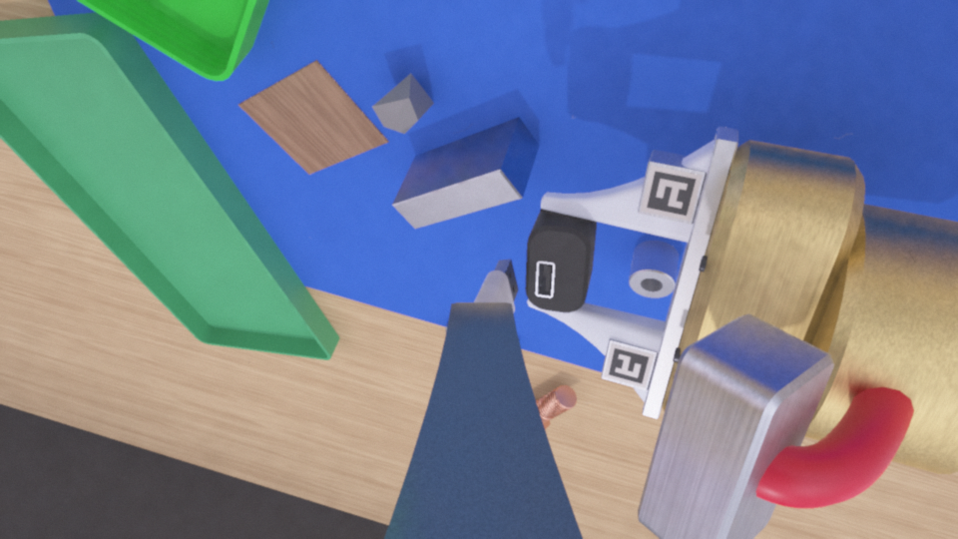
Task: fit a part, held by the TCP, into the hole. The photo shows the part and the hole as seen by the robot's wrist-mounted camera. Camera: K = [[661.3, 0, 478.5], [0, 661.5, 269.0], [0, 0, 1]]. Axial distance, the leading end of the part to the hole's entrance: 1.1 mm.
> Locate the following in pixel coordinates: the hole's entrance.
(545, 279)
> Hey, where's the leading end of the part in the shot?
(508, 275)
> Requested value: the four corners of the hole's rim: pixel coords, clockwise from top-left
(538, 262), (553, 264), (551, 296), (537, 294)
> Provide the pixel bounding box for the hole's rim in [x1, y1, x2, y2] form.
[537, 262, 553, 296]
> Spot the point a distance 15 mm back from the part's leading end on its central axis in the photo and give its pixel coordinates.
(499, 297)
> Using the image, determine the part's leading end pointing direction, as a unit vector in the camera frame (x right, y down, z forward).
[0.24, -0.47, 0.85]
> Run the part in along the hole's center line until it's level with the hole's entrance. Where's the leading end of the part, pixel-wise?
(509, 273)
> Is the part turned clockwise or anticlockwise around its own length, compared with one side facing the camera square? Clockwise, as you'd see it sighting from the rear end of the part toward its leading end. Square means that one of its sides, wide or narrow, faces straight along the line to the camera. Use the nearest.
anticlockwise
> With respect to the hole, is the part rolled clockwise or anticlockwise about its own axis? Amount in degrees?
anticlockwise, 13.8°
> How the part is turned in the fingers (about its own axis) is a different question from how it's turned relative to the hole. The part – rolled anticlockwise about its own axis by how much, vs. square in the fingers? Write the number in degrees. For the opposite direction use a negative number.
+13.8
